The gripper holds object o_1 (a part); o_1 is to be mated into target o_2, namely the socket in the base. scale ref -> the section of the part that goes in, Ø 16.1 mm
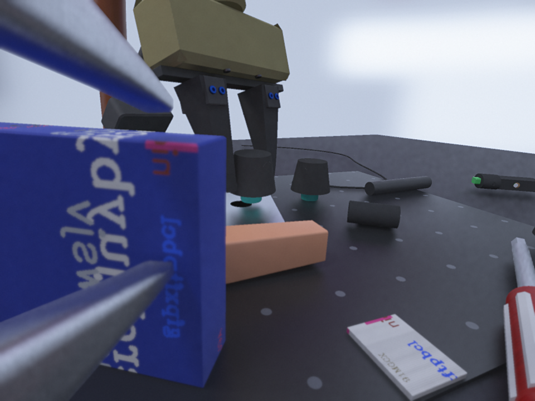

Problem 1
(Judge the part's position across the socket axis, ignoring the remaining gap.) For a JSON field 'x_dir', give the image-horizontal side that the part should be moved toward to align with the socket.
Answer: left
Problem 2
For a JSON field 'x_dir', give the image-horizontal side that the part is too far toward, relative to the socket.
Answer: right
